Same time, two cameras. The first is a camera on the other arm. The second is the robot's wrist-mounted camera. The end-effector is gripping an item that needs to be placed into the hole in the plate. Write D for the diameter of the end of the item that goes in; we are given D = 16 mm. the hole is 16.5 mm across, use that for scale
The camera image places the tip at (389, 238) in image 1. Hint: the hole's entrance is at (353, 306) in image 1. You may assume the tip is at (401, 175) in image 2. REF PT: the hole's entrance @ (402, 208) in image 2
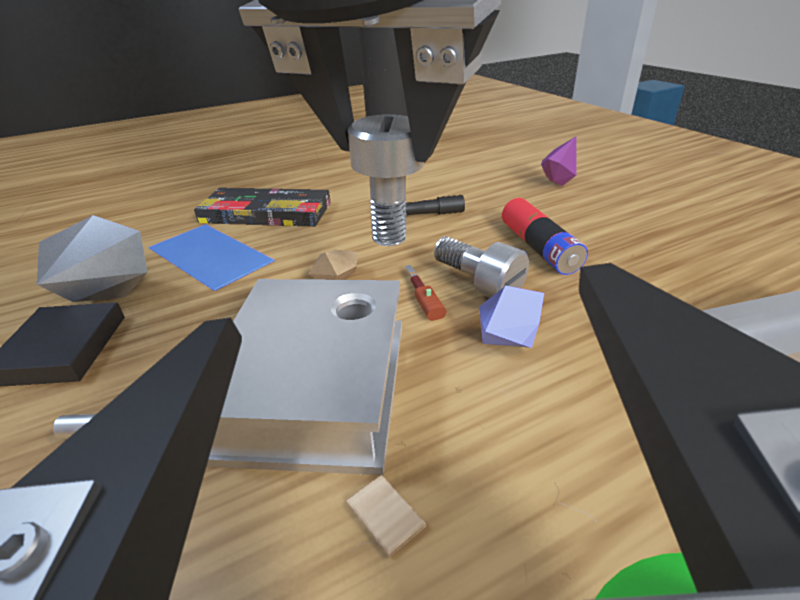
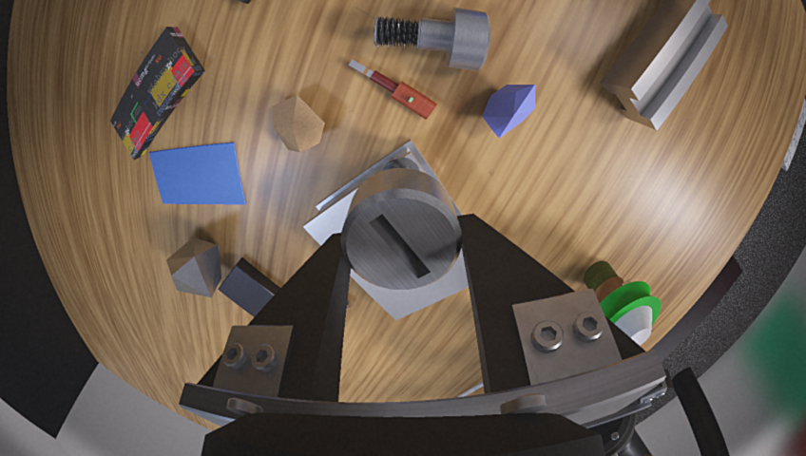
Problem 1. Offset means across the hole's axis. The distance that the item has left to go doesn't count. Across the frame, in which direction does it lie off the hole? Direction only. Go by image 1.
right

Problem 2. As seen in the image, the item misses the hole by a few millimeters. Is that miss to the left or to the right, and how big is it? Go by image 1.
To the right, 19 mm
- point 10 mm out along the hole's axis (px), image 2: (401, 217)

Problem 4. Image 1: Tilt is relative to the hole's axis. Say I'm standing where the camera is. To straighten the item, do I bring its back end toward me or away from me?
Away

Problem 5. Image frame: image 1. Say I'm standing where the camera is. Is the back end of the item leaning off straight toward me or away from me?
Toward
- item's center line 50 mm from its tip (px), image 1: (386, 127)
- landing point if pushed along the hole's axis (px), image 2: (403, 157)

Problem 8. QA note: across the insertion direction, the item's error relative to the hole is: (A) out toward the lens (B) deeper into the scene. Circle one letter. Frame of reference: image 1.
B

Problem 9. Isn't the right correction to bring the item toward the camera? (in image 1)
Yes
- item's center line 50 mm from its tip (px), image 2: (401, 246)
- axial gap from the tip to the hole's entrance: 23 mm
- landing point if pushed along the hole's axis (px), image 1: (391, 280)
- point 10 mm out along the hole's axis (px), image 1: (351, 287)
